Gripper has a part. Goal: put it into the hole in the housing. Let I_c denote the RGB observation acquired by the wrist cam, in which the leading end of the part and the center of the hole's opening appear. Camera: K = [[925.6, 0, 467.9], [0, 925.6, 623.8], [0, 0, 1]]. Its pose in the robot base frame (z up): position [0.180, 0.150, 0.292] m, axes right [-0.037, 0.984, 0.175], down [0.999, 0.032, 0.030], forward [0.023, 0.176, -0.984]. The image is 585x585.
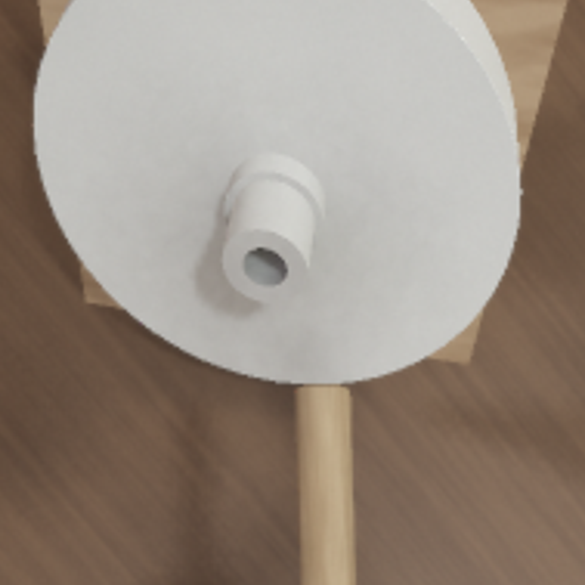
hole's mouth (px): [265, 267]
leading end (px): [322, 391]
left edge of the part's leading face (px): [294, 390]
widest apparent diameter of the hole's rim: 46 px
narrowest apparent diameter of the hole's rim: 37 px
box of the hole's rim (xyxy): [242, 248, 287, 286]
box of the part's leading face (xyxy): [294, 384, 350, 397]
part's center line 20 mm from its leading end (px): [326, 509]
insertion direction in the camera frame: [-0.01, -0.83, 0.55]
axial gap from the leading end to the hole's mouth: 62.9 mm
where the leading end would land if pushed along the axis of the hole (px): [346, 180]
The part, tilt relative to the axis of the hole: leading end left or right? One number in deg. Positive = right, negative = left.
-10
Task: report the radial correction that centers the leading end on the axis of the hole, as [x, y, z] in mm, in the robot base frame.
[12.7, -17.0, -20.2]
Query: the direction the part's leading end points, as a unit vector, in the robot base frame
[-1.00, -0.06, -0.01]
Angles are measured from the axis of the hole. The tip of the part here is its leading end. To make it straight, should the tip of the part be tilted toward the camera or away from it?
The tip should be tilted 33° away from the camera.
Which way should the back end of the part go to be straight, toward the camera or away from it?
Toward the camera, by 33°.
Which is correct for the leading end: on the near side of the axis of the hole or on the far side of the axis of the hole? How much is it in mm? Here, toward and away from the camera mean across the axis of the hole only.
25.6 mm to the near side
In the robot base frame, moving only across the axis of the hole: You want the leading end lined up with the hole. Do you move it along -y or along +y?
-y
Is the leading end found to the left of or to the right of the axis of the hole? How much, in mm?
14.2 mm right
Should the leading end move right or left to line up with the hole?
left
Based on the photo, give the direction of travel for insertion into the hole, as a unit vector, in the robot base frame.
[-0.82, 0.06, -0.57]
